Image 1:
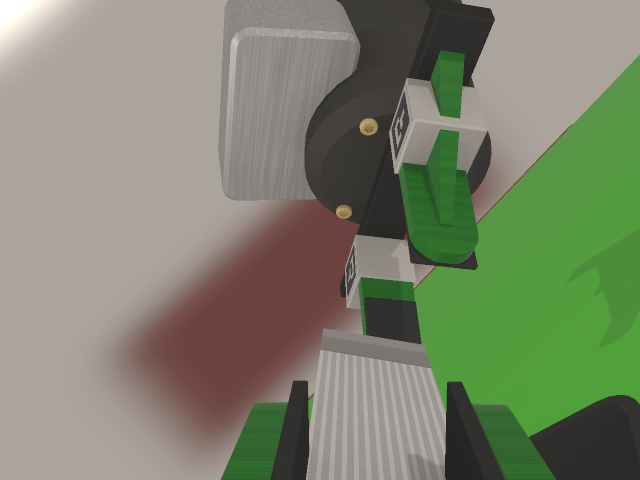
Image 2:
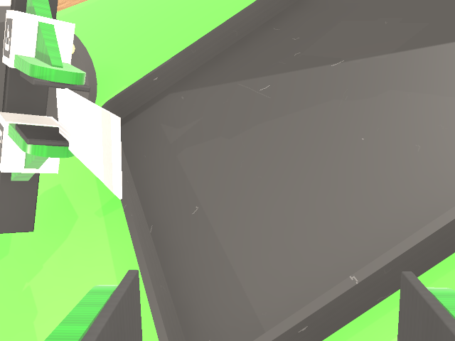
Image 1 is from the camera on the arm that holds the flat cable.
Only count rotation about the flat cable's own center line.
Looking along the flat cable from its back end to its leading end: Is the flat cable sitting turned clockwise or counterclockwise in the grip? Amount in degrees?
Clockwise, 10°
